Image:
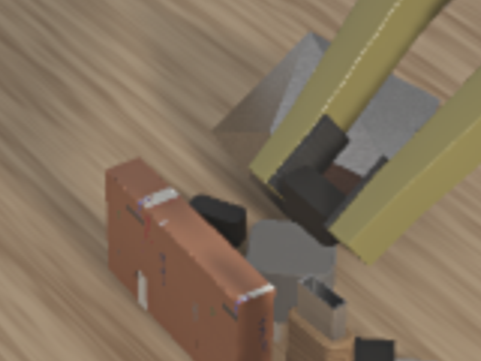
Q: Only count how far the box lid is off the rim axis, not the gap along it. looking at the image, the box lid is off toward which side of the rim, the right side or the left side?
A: the left side

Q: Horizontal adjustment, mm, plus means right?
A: 3.3 mm

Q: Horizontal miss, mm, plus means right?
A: -3.3 mm

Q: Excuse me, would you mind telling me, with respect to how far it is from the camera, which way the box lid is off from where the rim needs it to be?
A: Too far from the camera

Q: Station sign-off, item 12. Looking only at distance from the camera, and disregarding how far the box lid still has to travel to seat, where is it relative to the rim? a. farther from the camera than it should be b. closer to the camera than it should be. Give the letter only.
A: a

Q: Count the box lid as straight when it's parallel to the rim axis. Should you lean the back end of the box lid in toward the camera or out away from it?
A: away

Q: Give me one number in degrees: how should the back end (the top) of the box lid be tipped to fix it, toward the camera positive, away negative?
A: -7°
